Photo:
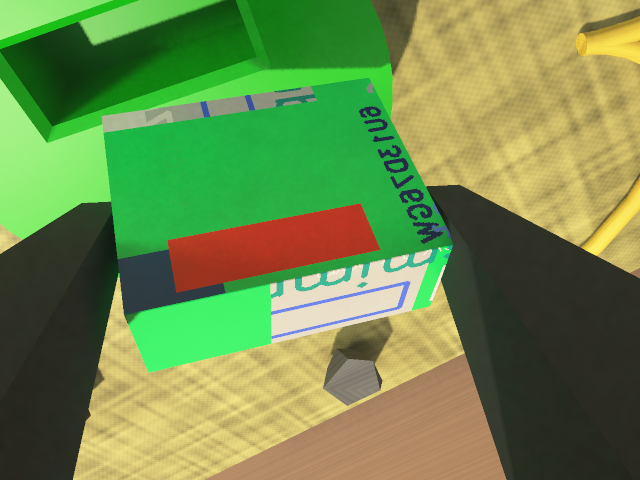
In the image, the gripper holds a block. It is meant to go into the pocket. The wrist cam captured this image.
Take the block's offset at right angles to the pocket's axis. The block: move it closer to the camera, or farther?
Closer
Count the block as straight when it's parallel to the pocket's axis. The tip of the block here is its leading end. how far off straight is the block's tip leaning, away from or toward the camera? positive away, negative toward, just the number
-10.6°
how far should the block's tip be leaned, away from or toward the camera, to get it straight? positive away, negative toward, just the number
+10.6°
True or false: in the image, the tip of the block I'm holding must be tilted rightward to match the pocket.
True
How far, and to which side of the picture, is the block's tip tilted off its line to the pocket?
9.3° to the left
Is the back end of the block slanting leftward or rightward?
It slants rightward.
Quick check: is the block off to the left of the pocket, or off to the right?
It's off to the right.
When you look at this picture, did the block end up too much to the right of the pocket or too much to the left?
right
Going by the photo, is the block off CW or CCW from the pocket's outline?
It's off 16.2° CW.
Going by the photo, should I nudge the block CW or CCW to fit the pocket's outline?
Nudge it 16.2° CCW.
